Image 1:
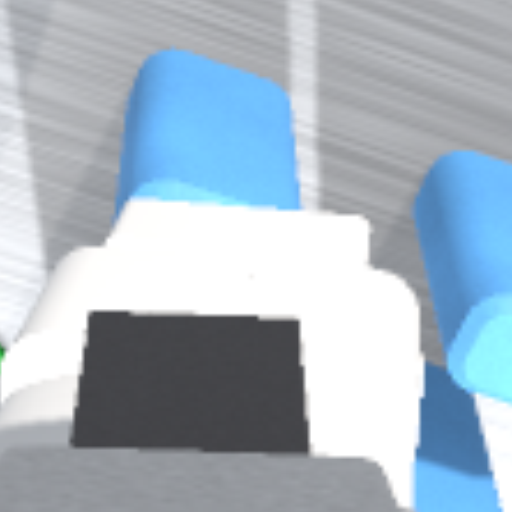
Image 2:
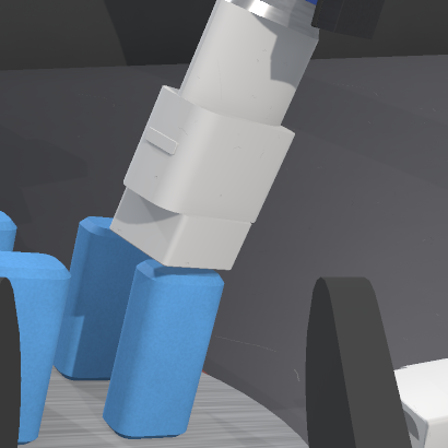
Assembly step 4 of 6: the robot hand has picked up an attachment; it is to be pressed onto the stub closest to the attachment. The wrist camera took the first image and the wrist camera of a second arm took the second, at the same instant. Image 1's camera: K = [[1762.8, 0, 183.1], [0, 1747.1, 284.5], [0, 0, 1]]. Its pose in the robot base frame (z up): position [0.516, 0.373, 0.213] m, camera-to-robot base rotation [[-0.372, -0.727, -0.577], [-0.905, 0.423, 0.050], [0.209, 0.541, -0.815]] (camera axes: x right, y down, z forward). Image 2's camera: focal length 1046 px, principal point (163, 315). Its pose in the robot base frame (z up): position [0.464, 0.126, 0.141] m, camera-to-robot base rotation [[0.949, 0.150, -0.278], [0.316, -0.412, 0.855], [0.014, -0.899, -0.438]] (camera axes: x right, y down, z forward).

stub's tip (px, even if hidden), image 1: (208, 256)
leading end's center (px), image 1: (242, 288)
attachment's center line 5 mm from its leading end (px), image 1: (238, 303)
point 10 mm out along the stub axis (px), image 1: (207, 294)
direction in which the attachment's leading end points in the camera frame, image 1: [0.13, -0.36, 0.92]
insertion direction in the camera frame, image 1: [0.01, -0.48, 0.88]
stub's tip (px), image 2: (182, 268)
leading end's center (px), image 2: (171, 249)
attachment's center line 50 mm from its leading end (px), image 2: (246, 77)
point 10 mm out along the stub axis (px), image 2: (190, 233)
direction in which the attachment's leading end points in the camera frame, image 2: [-0.39, 0.87, 0.30]
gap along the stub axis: 5 mm
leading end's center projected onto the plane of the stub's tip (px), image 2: (167, 266)
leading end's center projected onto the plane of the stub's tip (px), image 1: (241, 270)

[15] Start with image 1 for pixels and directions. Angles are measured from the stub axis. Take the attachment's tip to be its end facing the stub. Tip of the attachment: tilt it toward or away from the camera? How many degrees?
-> Toward, 7.5°

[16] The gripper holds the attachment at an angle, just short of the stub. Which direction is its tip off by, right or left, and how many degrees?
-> Right, 6.4 degrees

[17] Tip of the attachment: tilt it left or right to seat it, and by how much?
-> Left by 6.4°

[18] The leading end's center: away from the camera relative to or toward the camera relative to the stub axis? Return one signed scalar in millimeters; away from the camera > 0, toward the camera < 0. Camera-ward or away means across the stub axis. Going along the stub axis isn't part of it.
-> 2

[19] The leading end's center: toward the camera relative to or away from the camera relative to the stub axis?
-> away

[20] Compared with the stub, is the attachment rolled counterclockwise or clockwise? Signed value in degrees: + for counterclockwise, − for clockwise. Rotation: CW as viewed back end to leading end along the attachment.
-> 18.5

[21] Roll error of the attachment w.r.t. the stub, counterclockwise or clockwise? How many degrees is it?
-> counterclockwise, 18.5°

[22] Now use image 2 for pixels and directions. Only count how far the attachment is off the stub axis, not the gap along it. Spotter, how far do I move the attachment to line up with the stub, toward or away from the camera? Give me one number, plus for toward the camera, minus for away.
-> -2 mm
